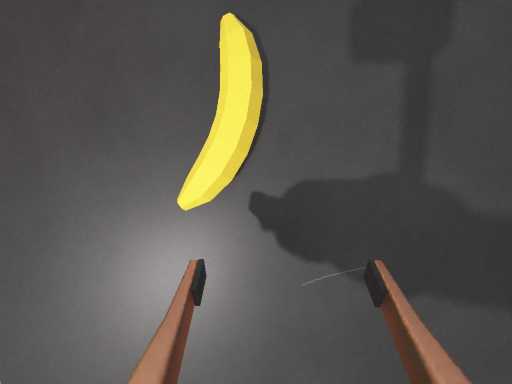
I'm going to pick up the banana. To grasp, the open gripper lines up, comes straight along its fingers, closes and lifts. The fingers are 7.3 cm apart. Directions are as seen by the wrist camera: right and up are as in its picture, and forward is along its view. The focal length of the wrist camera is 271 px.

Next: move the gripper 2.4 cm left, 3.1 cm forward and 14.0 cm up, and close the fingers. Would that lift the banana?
No
